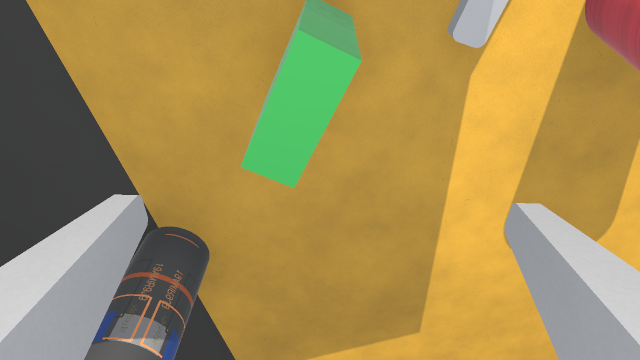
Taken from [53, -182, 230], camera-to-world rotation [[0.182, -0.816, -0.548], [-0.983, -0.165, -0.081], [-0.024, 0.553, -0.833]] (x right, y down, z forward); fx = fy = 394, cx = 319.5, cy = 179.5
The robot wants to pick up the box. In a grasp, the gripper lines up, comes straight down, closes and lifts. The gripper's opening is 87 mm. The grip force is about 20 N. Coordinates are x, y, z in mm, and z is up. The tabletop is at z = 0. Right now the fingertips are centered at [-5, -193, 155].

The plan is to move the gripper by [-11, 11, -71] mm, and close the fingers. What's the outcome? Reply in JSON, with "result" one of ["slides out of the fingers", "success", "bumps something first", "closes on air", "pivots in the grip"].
{"result": "closes on air"}
